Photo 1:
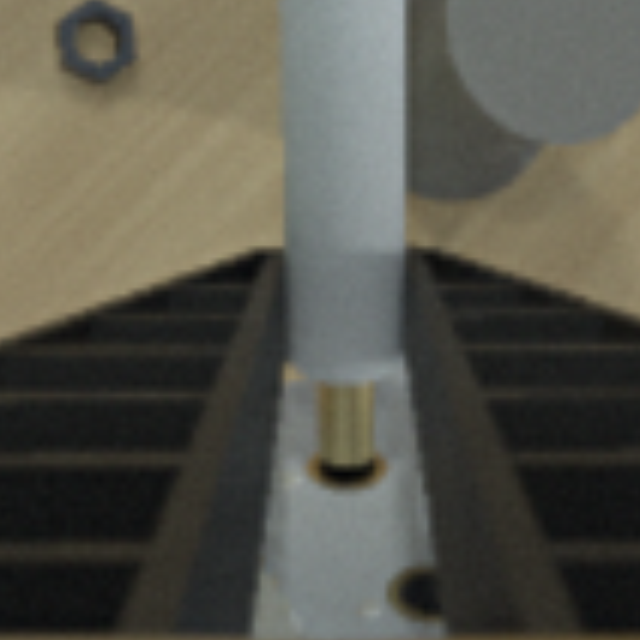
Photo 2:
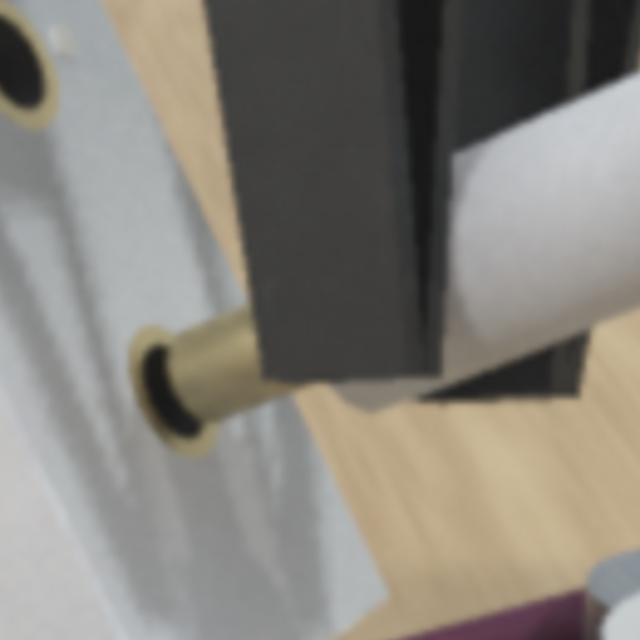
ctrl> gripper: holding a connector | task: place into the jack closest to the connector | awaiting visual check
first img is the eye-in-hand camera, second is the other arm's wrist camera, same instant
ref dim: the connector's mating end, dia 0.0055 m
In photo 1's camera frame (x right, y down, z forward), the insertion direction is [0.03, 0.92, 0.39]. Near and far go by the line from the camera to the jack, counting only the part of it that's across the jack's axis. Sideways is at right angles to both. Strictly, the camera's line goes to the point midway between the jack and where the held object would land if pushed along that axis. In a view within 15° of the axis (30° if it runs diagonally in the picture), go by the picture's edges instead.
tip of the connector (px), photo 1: (346, 457)
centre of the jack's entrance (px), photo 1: (346, 467)
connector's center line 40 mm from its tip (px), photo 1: (342, 61)
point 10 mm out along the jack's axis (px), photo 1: (344, 378)
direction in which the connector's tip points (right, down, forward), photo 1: [0.02, 0.94, 0.34]
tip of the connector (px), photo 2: (189, 381)
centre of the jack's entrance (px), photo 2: (173, 391)
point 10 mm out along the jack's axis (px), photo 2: (313, 323)
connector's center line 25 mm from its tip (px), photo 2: (562, 225)
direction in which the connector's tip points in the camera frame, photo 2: [-0.77, 0.22, 0.60]
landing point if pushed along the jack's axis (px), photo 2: (173, 389)
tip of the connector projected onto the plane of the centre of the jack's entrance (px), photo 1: (346, 468)
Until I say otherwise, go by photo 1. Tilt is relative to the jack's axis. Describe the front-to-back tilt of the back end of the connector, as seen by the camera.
Leaning away from the camera
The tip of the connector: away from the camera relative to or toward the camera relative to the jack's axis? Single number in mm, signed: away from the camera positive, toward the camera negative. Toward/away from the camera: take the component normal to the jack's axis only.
-0.1
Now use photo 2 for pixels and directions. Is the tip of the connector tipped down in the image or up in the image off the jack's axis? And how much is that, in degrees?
up, 2.8°
